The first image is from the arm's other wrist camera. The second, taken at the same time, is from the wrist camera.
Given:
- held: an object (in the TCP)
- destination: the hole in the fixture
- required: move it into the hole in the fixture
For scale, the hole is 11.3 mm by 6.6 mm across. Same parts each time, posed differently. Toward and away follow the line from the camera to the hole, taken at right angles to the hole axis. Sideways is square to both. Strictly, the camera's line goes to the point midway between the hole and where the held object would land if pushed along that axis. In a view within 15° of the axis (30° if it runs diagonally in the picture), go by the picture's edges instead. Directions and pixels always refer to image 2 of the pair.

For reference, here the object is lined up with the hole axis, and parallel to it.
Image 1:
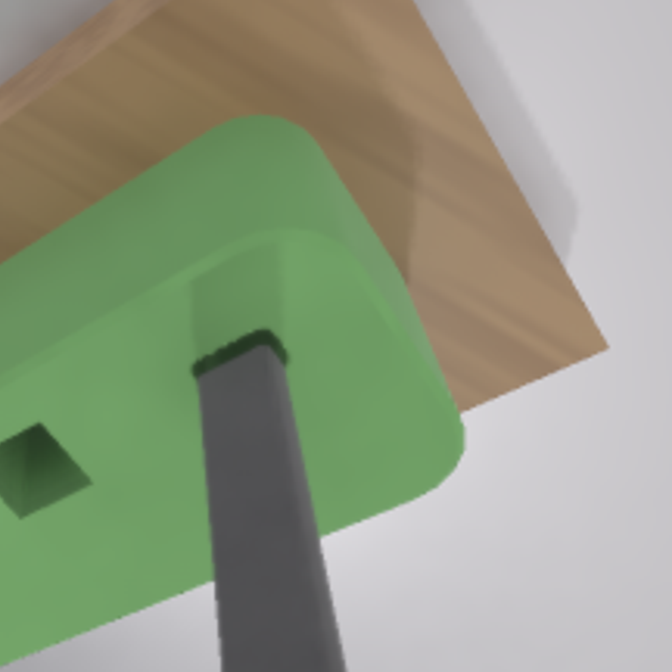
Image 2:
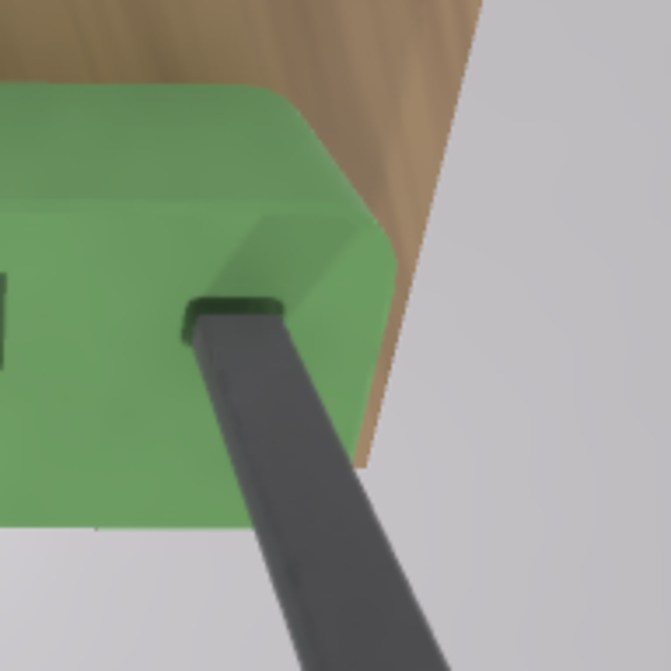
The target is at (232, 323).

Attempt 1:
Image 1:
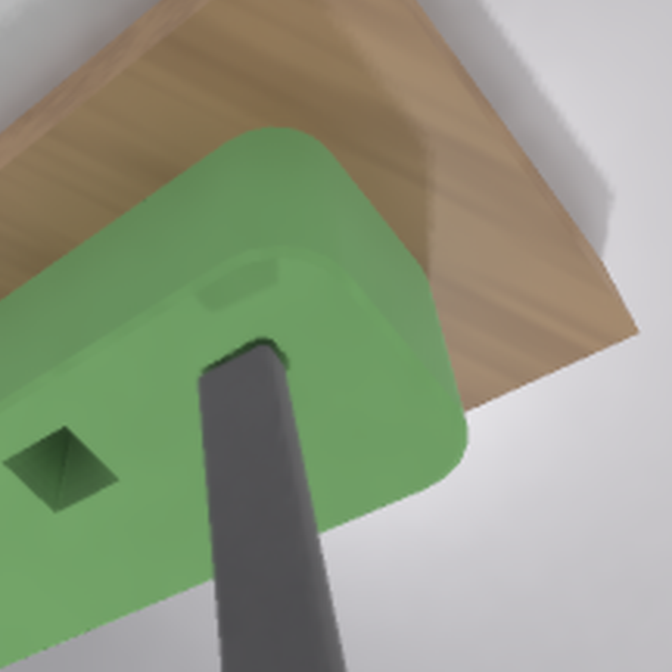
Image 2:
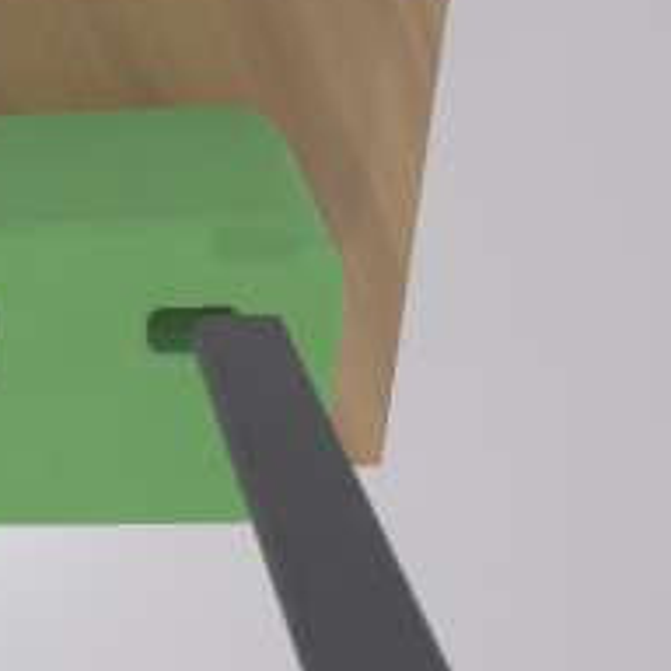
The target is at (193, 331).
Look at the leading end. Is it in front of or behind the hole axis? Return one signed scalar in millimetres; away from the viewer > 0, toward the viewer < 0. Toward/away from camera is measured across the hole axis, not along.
-5.0
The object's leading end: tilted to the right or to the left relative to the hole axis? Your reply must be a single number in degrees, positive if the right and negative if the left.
-4
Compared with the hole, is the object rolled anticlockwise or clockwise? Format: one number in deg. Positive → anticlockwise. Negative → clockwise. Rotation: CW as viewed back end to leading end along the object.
-5
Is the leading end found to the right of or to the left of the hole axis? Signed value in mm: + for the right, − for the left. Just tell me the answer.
4.9
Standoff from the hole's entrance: 10.7 mm

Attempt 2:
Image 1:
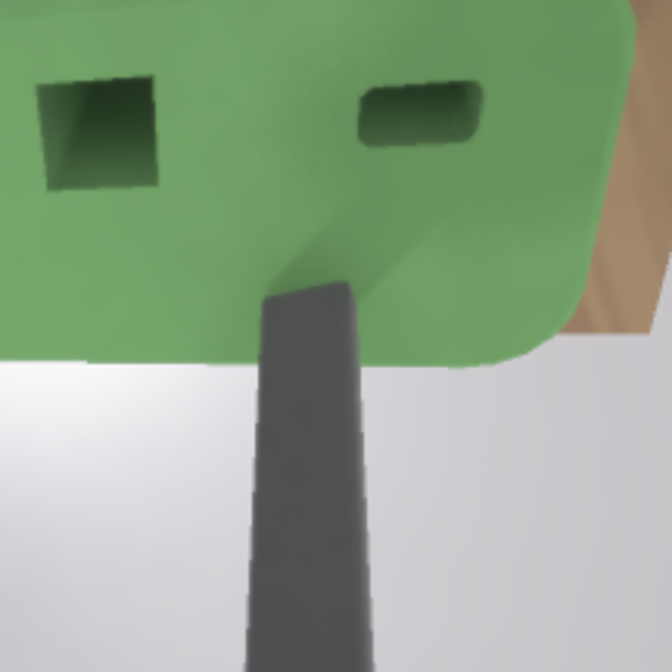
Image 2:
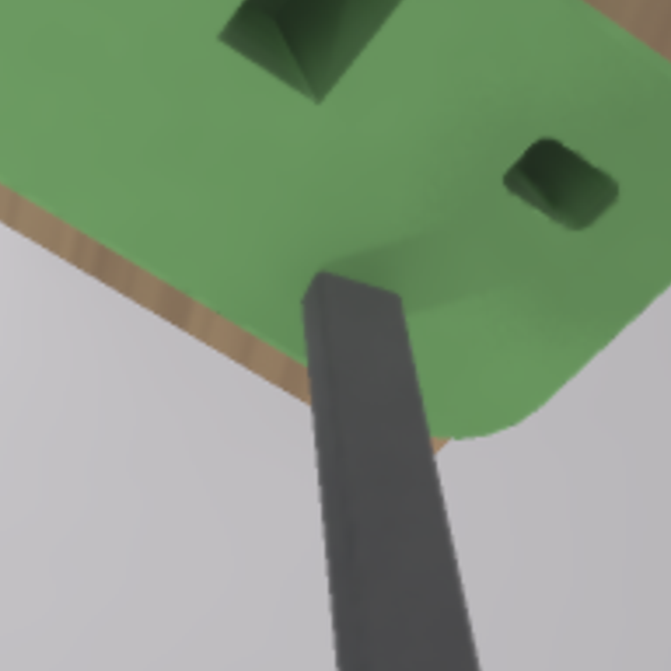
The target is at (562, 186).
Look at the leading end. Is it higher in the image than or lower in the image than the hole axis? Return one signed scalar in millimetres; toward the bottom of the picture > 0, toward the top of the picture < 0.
13.8
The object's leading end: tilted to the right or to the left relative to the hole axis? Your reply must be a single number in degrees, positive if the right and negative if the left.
4
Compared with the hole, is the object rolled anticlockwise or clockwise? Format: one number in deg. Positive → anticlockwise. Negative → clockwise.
16
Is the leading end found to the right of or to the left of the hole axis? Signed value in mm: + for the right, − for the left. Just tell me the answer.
-19.5
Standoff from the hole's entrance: 1.3 mm
